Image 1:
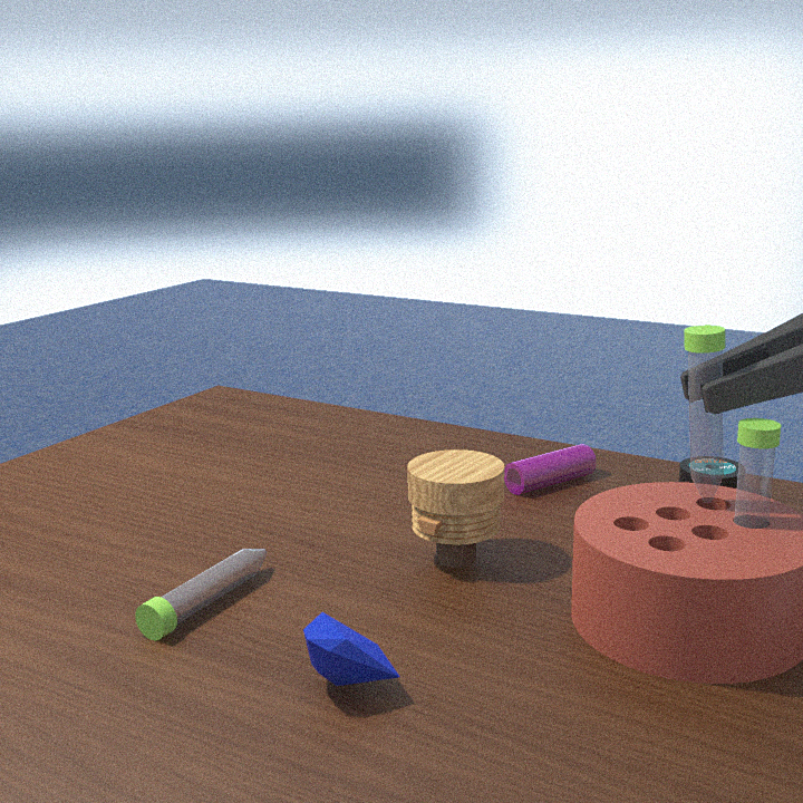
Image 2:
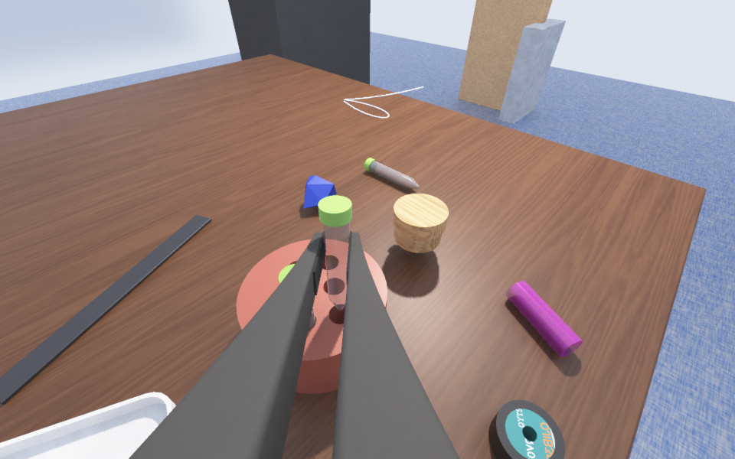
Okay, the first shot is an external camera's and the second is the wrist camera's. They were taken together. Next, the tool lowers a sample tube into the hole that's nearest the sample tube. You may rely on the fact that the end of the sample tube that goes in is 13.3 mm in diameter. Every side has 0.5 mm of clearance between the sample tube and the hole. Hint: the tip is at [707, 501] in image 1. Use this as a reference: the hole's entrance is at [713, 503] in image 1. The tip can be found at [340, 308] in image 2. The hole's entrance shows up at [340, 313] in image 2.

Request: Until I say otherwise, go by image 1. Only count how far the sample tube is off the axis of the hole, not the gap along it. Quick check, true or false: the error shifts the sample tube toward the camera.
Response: True

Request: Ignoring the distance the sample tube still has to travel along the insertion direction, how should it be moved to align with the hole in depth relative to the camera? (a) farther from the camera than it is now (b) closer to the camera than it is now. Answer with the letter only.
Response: a

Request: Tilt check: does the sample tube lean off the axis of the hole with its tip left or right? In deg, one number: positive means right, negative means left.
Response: 4.5

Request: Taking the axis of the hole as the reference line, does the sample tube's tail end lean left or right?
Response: Left

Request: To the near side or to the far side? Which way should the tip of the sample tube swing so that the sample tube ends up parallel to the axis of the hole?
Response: Near side

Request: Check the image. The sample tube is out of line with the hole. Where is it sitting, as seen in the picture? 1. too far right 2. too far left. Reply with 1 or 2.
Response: 2

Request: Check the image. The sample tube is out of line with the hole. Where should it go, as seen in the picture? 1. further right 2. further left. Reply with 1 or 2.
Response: 1
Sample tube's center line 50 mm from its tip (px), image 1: [705, 390]
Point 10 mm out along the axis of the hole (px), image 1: [715, 481]
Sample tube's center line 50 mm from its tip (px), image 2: [337, 245]
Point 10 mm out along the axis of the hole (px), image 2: [339, 304]
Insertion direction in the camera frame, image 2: [0.00, 0.75, 0.66]
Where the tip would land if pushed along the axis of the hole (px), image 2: [340, 309]
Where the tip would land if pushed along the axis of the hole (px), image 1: [707, 504]

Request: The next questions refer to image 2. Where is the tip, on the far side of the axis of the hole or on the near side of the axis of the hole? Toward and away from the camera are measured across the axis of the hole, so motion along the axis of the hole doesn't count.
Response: Far side

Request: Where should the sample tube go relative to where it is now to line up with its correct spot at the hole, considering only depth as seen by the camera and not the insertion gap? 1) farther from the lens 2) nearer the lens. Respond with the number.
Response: 2

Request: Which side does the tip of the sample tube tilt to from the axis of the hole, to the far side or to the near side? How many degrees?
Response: Near side, 4.7°
